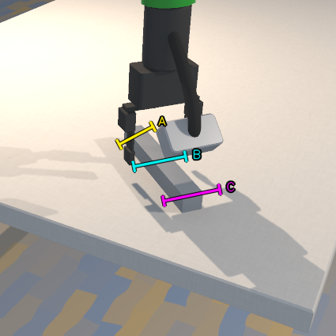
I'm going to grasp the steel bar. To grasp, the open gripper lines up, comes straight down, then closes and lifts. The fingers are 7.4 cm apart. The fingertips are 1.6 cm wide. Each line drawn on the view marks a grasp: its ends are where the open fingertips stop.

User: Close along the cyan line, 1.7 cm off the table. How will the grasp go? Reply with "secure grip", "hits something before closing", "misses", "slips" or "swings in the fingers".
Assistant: secure grip
